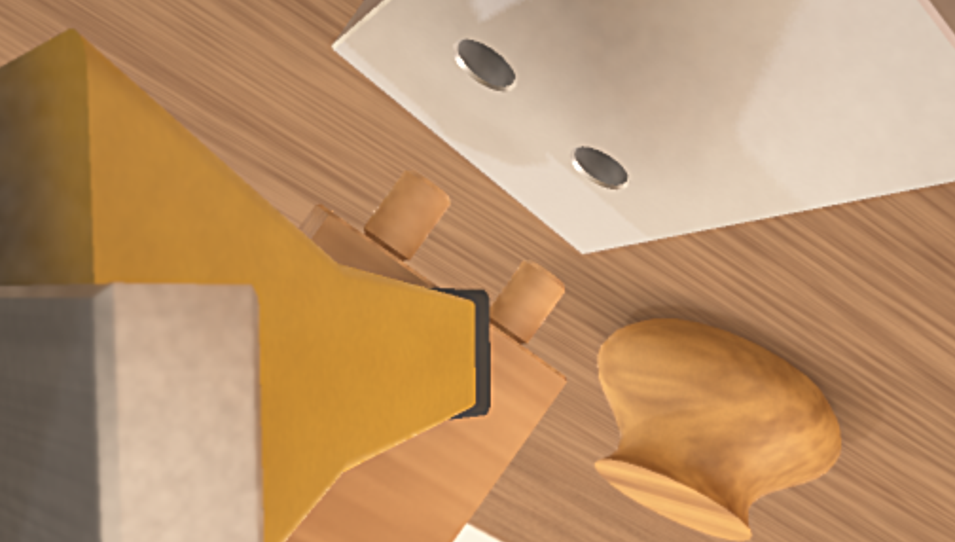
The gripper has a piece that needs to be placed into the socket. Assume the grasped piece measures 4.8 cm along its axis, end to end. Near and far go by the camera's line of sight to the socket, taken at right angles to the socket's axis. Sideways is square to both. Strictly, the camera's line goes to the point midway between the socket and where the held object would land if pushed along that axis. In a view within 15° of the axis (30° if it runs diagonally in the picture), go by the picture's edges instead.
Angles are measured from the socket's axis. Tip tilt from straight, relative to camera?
17° toward the camera.
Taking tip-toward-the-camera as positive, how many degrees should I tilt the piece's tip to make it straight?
-17 degrees
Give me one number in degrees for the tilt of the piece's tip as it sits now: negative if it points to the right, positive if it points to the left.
-5°
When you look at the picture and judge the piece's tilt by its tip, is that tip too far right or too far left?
The tip is too far right.
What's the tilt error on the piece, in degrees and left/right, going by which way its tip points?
5° right
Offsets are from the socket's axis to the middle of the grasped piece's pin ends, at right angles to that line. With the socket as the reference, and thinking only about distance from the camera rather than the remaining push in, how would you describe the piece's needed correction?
Closer to the camera
